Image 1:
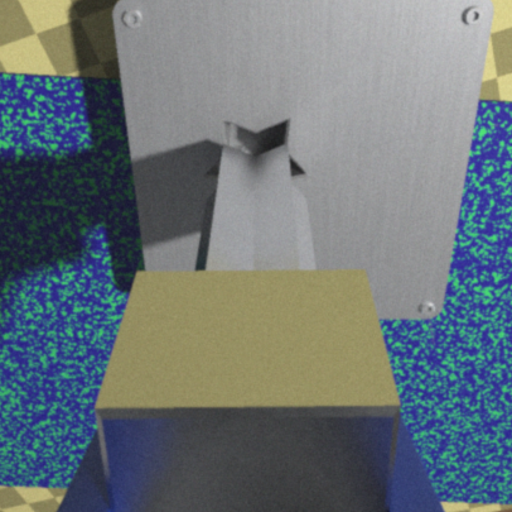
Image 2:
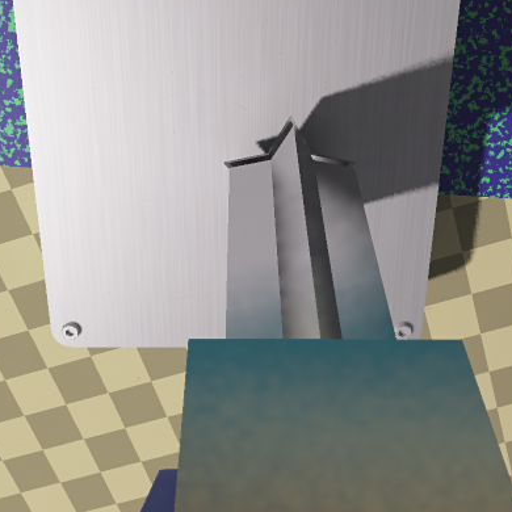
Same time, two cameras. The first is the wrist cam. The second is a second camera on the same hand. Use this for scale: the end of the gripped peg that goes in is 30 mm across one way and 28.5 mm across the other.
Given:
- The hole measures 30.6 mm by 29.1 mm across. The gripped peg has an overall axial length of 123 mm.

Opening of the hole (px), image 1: (256, 161)
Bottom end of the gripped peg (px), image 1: (256, 183)
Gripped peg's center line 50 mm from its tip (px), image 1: (254, 266)
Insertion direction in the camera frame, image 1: [0.00, -0.56, 0.83]
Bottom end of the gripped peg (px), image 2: (291, 184)
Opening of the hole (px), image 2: (288, 182)
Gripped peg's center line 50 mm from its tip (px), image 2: (303, 304)
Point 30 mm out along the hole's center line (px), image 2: (296, 231)
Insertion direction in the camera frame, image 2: [0.00, -0.46, 0.89]
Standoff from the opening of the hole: 8.7 mm
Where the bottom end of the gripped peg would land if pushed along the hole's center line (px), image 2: (289, 172)
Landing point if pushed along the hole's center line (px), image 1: (256, 169)
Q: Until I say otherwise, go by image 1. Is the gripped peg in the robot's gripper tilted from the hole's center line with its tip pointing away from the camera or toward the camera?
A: Away
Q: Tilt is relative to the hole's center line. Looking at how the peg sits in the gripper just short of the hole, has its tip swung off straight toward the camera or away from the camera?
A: Its tip has swung 6° away from the camera.
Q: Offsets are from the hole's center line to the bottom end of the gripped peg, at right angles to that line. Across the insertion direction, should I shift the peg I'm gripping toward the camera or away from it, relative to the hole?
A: I should shift it toward the camera.
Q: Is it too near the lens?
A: No
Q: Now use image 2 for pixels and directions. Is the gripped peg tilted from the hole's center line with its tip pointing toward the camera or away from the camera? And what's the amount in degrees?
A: Toward, 6 degrees
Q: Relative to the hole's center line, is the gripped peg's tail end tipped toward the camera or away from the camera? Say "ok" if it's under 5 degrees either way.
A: Away
